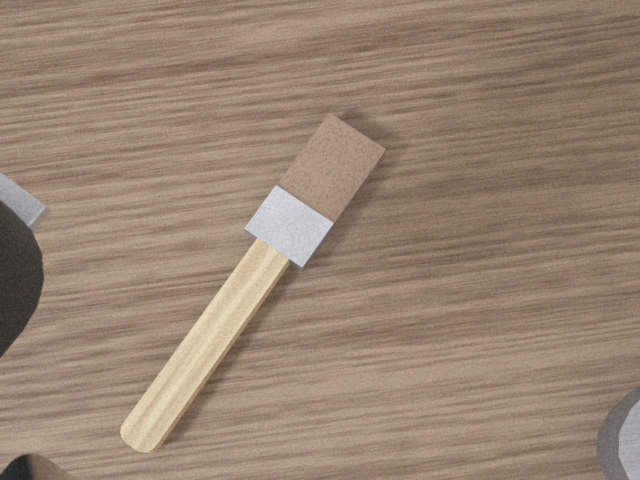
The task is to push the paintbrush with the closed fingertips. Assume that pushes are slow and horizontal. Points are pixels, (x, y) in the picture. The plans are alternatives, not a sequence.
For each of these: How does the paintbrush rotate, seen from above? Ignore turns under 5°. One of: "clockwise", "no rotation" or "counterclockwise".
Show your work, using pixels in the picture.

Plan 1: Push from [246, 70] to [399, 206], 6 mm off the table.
Center of mass: [265, 262]
Looking along the push, its line passes 64 mm left of the center of mass.
Pushing on the left turns it clockwise.
Answer: clockwise

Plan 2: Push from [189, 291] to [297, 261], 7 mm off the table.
Center of mass: [265, 262]
Looking along the push, its line passes 4 mm right of the center of mass.
The fingertip meets that side 51° from head-on, so it slides along it, and the force ends up right of the center of mass.
That turns it counterclockwise.
Answer: counterclockwise

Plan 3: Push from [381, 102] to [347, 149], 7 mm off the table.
Center of mass: [265, 262]
Looking along the push, its line passes 1 mm left of the center of mass.
That leaves almost no lever to turn it.
Answer: no rotation
